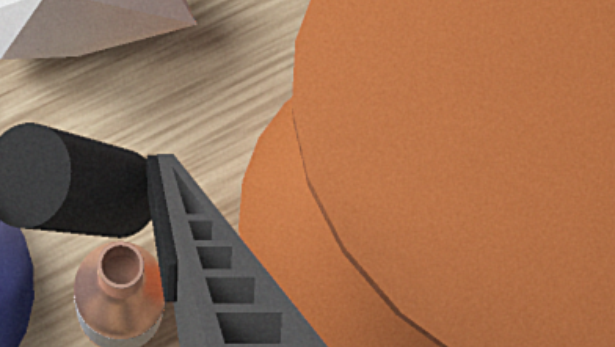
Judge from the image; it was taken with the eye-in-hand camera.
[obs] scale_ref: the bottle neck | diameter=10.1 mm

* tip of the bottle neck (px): [120, 264]
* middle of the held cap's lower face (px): [120, 193]
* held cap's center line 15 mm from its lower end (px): [76, 184]
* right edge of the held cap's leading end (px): [160, 190]
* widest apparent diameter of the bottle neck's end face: 48 px
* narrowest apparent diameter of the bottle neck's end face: 47 px
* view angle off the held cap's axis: 27°
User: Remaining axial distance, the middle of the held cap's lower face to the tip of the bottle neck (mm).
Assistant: Unclear from nearly end-on: about 43 to 65 mm. A look from the side would settle it.
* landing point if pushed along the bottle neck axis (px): [119, 261]
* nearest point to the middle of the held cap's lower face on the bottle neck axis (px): [122, 197]
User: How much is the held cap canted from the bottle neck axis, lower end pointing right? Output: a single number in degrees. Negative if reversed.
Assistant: 27
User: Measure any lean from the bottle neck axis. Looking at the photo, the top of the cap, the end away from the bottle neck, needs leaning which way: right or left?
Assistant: right
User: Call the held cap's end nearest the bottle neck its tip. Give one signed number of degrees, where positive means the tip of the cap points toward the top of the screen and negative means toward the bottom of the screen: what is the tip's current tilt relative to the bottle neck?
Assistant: 10
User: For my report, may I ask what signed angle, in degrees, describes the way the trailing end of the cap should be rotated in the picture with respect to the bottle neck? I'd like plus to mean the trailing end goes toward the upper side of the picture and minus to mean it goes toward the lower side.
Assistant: +10°
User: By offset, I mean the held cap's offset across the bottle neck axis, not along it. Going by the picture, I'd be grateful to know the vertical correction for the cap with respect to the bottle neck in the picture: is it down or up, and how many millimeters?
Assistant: Down, 0.7 mm
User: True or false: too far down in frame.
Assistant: False
